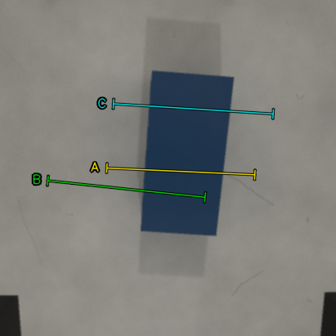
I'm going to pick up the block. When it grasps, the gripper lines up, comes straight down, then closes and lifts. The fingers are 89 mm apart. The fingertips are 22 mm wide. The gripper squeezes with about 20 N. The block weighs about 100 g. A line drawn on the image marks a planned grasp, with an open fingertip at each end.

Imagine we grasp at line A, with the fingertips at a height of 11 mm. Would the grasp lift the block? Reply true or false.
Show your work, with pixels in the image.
Open fingertips: (106, 168) and (254, 174)
Way in: clear.
The fingers overlap it by 20 mm from their tips.
Width at the pads: 42 mm
Once gripped, the pads press on it head-on.
Weight: about 100 g
Center of mass: (182, 154), 10 mm horizontally from the middle of where it's gripped
The pads can hold that.
Answer: true
